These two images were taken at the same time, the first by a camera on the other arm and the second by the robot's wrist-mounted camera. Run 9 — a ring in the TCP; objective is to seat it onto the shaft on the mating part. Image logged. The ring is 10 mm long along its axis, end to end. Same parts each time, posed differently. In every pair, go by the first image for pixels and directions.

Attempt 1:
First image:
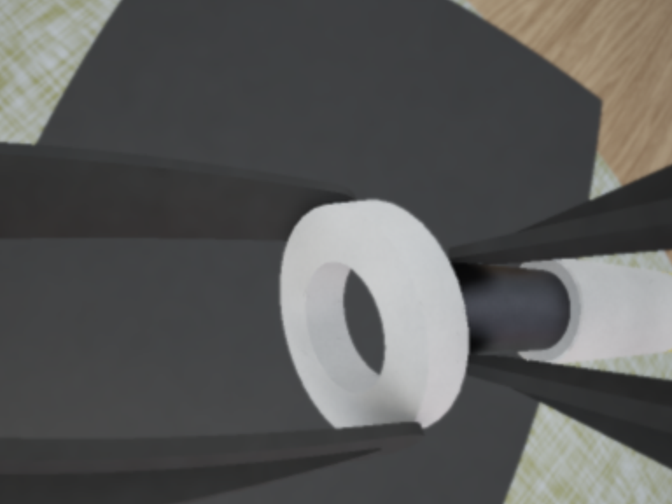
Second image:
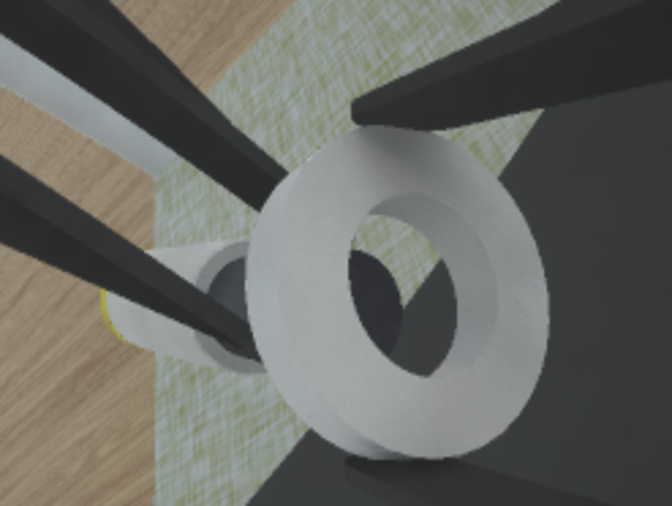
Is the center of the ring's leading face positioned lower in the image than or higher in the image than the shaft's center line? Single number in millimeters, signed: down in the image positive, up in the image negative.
2.1

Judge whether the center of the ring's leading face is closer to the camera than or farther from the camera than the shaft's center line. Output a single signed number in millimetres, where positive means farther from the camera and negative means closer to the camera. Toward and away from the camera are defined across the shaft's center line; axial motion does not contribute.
-1.7

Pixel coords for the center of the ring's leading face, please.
[380, 317]

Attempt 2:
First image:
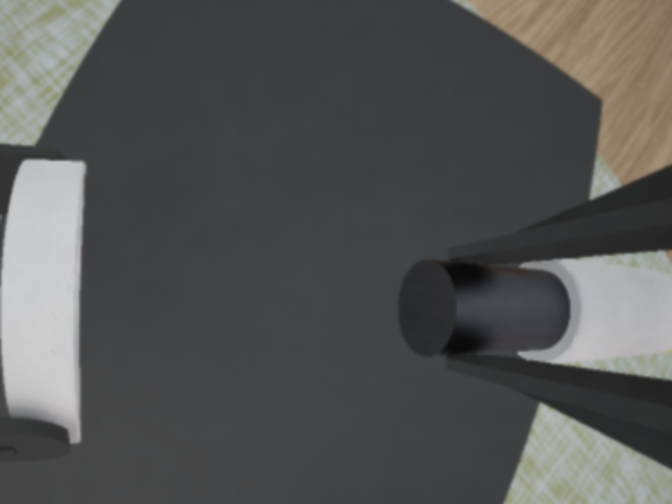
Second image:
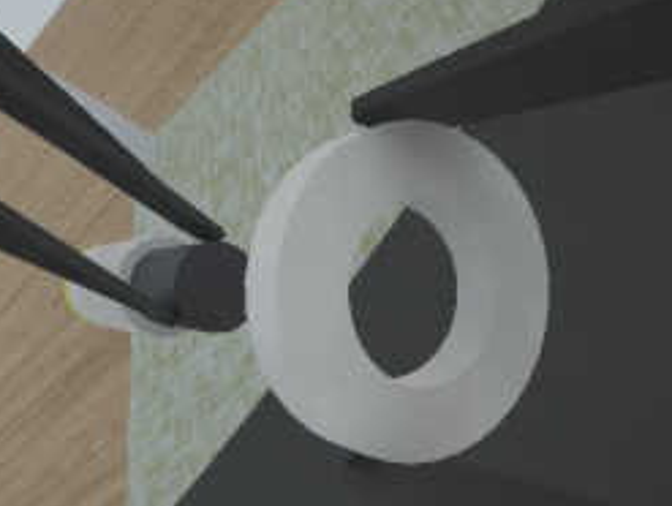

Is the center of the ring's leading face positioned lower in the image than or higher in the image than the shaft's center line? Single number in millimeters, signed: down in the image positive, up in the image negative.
0.0

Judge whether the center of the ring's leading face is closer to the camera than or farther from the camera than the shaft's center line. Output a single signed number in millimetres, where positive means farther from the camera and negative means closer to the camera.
0.0

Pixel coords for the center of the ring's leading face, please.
[78, 302]

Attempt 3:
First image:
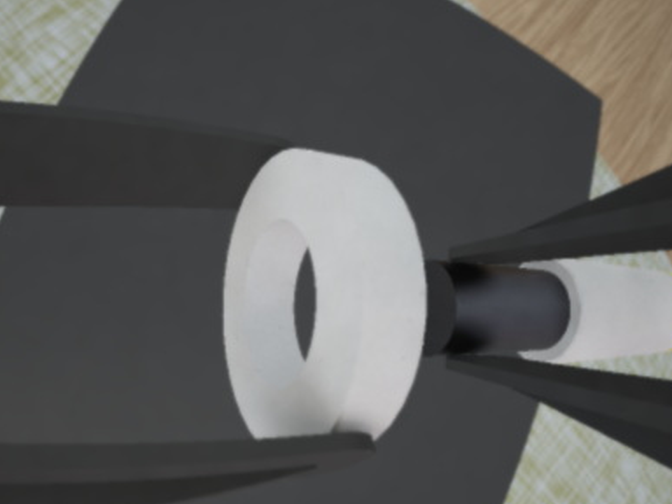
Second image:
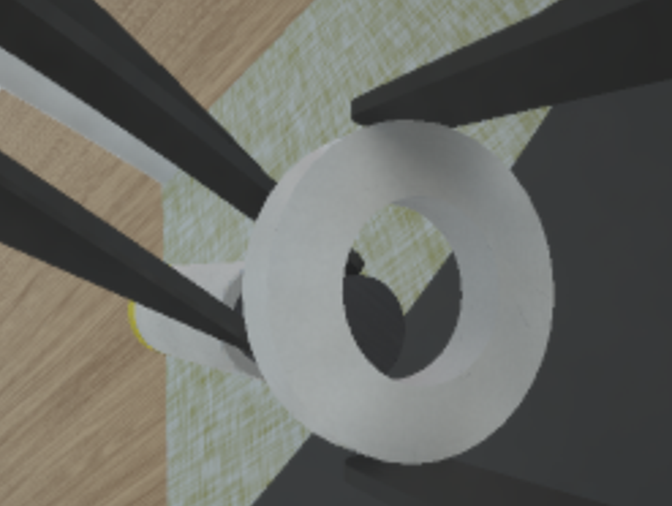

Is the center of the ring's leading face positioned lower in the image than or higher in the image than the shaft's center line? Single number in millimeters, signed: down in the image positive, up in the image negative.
-0.3

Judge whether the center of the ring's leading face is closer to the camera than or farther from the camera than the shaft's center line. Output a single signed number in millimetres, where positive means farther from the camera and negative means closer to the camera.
-15.3

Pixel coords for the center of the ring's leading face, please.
[329, 304]

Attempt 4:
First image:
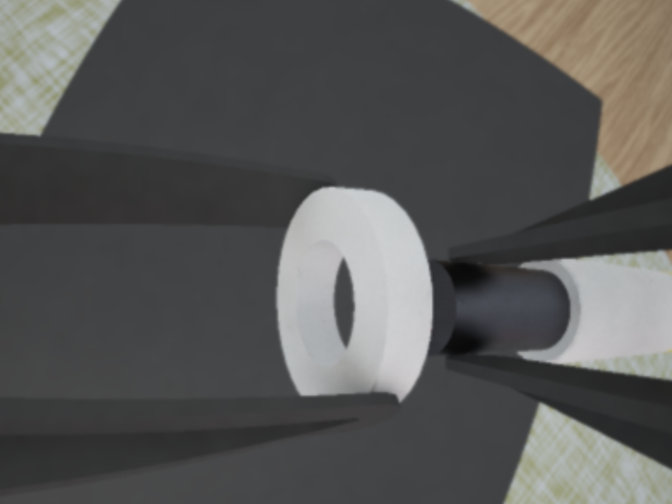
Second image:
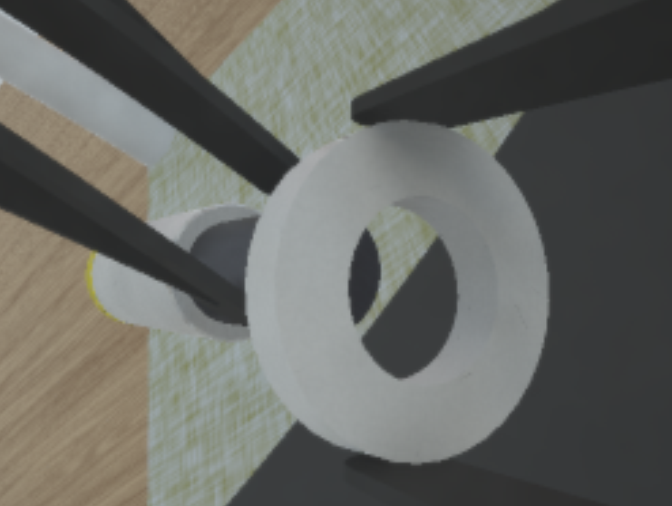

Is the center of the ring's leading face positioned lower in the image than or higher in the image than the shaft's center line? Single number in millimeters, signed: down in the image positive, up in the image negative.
-0.9

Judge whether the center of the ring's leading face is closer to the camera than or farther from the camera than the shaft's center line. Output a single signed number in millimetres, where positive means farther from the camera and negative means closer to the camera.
4.9

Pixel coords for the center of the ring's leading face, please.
[362, 302]

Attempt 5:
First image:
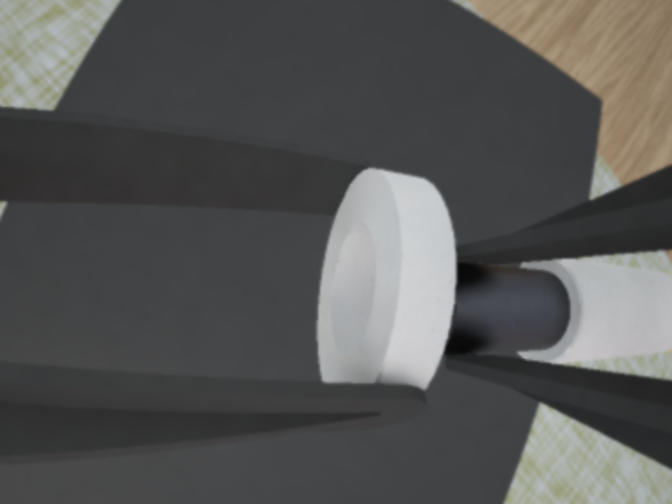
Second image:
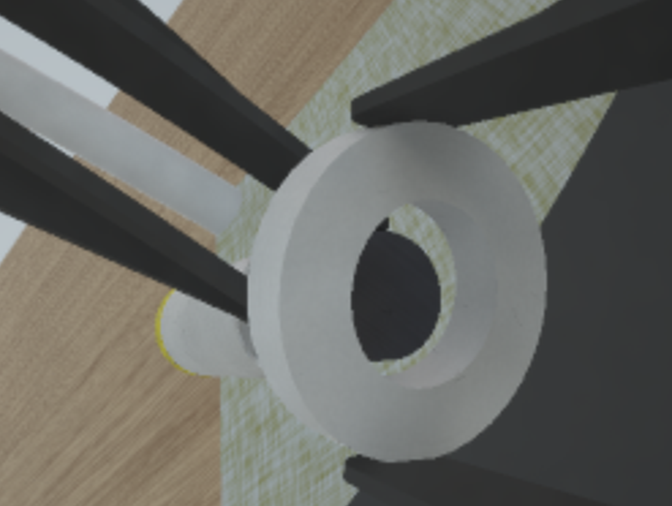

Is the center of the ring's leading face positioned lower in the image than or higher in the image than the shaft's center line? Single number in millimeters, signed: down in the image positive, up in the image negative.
-2.5

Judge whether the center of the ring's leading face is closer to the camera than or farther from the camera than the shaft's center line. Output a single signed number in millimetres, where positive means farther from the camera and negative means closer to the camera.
-4.4

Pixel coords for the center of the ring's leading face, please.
[397, 295]
